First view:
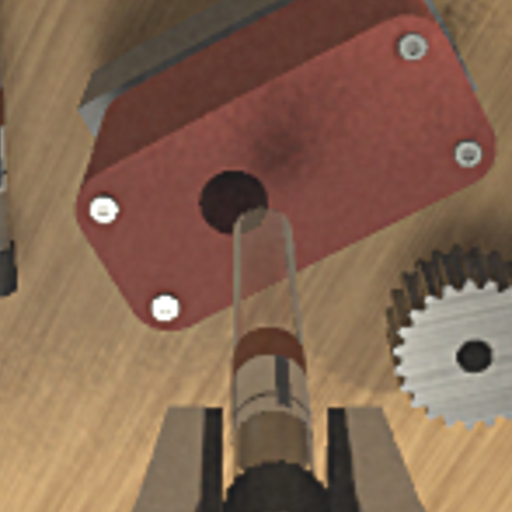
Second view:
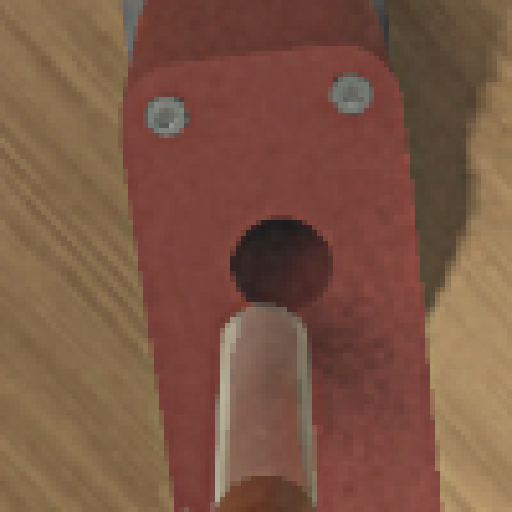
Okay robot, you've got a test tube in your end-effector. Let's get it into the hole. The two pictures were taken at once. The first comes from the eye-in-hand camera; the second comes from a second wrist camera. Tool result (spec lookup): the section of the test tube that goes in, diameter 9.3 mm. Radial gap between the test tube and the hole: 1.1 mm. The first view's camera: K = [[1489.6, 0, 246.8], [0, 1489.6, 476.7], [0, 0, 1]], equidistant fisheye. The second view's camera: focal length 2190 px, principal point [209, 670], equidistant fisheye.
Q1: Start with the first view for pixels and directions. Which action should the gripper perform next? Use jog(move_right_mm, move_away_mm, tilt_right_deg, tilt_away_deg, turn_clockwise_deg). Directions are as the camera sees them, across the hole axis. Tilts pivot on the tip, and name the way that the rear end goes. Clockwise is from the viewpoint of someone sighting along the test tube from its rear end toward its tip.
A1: jog(-4.5, -0.5, 0, -1, 0)
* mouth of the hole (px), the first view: [233, 202]
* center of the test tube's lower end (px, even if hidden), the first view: [262, 233]
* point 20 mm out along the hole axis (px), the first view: [233, 245]
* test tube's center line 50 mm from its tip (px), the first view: [269, 374]
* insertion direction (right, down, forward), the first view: [0.00, -0.49, 0.87]
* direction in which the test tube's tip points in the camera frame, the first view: [-0.01, -0.50, 0.87]
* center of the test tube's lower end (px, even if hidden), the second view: [265, 342]
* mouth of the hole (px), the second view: [281, 265]
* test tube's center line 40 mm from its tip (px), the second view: [265, 496]
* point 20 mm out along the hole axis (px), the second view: [286, 326]
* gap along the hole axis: 13.8 mm
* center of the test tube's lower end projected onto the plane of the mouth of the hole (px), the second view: [263, 299]
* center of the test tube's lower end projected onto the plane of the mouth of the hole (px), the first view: [261, 205]
